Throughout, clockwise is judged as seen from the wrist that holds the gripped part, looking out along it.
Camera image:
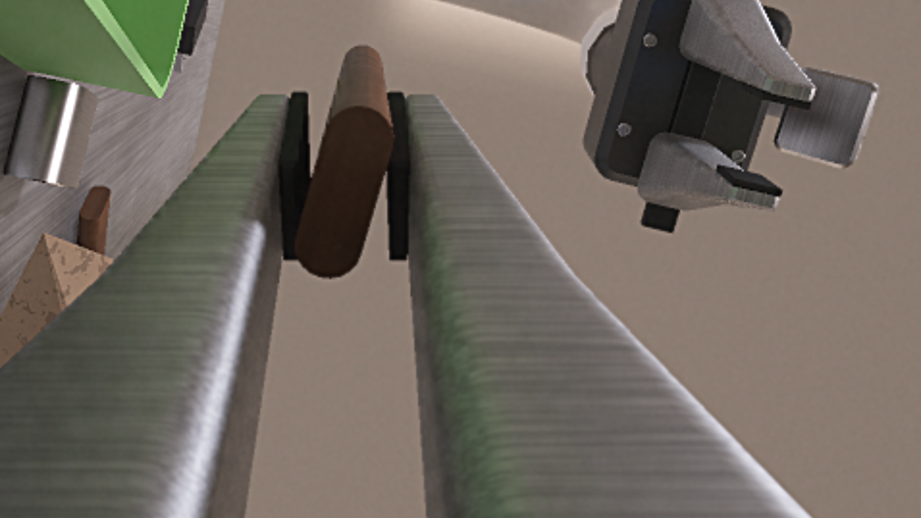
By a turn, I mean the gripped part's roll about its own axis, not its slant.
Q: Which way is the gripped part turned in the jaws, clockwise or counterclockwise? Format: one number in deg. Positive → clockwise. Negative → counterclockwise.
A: 15.8

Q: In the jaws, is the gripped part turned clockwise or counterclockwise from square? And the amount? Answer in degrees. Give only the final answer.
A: 15.8° clockwise
